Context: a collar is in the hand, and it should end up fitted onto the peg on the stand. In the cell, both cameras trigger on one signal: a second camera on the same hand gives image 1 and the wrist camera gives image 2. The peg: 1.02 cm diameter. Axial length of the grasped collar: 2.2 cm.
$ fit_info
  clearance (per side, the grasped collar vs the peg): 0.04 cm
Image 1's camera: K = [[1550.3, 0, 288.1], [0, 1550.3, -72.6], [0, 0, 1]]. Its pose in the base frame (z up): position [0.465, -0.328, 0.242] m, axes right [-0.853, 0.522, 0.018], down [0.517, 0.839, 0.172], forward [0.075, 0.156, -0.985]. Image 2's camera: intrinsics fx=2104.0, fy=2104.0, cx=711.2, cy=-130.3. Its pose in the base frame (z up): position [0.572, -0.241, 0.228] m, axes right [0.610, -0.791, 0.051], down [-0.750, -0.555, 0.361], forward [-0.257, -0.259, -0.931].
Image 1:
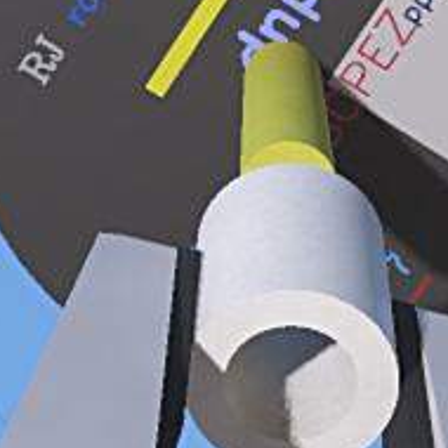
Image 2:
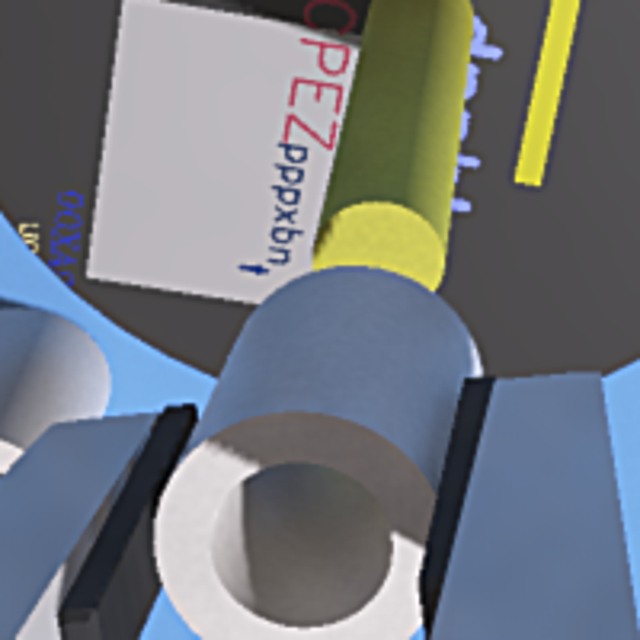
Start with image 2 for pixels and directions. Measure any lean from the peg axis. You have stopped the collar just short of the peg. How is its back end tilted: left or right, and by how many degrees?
Left, 4°

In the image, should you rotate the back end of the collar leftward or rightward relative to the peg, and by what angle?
Rightward, 4°

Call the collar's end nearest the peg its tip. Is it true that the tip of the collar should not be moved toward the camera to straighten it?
No
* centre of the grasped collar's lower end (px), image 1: (290, 245)
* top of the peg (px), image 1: (288, 188)
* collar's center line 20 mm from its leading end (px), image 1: (290, 370)
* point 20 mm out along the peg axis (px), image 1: (292, 261)
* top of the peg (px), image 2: (378, 260)
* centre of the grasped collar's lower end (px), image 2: (357, 380)
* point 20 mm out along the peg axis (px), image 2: (350, 415)
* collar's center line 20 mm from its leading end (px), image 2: (307, 529)
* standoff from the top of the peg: 16.0 mm
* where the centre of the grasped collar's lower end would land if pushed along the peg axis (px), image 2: (378, 259)
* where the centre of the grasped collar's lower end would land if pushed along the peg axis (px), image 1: (287, 188)
